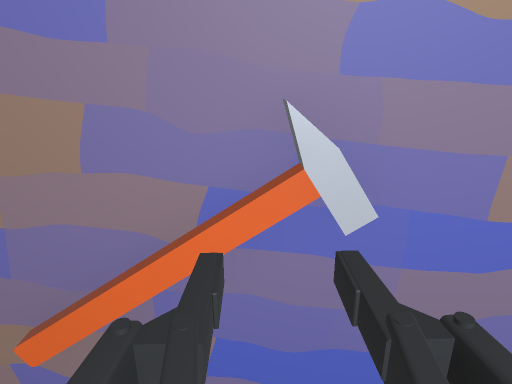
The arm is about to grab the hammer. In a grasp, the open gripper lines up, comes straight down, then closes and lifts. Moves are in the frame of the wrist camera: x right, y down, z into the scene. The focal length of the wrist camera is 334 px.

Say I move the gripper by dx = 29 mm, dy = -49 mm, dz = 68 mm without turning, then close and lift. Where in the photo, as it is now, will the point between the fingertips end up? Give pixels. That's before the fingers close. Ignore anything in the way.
(321, 154)

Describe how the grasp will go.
It's held firmly, and lifts cleanly.
